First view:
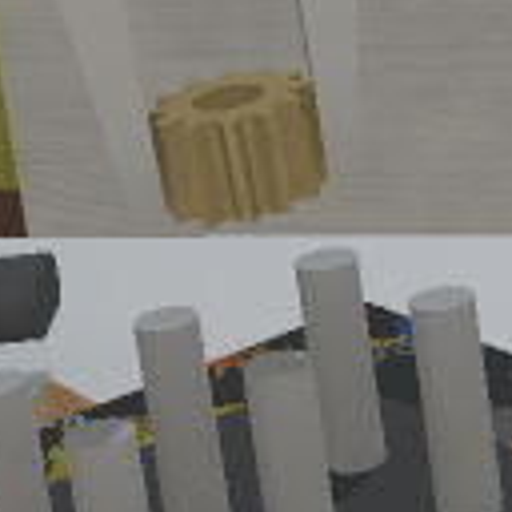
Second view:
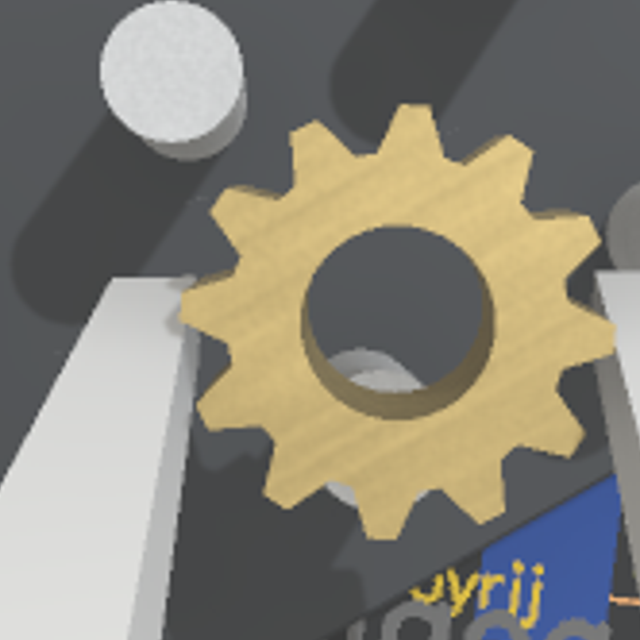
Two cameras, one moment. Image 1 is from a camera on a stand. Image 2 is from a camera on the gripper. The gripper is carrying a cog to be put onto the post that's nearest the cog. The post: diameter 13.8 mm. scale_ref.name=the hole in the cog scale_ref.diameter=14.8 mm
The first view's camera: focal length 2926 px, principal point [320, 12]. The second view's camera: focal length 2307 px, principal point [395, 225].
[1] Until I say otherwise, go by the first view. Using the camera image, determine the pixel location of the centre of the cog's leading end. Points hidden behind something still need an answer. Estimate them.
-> [247, 194]
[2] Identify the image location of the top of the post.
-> [276, 363]
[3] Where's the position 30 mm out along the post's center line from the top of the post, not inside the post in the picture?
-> [254, 218]
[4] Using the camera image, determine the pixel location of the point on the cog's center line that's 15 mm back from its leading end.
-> [233, 123]
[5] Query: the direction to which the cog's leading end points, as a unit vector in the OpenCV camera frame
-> [0.18, 0.94, 0.29]
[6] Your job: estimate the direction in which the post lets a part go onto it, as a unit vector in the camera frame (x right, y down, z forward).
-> [0.14, 0.96, 0.25]
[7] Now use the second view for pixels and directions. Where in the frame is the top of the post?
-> [380, 441]
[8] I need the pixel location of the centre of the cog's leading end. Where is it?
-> [395, 305]
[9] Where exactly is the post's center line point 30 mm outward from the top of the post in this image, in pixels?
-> [397, 470]
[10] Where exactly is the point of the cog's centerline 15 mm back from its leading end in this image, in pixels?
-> [397, 317]
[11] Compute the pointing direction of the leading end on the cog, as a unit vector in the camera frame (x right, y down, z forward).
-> [-0.01, -0.03, 1.00]
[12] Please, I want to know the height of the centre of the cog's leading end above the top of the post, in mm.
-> 31 mm
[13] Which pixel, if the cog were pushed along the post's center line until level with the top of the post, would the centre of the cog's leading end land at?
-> [377, 297]
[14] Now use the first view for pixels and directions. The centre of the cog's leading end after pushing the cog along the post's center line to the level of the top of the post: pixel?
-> [269, 338]
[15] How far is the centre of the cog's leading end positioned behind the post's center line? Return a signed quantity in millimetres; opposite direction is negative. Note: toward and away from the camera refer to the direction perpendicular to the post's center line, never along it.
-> +14
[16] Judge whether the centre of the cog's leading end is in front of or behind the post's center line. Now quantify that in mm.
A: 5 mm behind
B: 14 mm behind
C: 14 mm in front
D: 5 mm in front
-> B
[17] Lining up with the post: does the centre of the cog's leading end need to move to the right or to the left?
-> Right
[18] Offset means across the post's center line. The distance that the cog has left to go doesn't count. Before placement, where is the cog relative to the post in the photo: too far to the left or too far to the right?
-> It's too far to the left.
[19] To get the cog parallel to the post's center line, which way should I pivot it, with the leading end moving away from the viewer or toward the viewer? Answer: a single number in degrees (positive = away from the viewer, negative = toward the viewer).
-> -2
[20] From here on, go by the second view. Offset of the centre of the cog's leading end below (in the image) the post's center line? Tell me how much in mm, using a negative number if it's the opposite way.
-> -14
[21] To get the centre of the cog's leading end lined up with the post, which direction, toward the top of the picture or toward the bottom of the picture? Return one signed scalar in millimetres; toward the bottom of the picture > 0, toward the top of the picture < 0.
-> +14
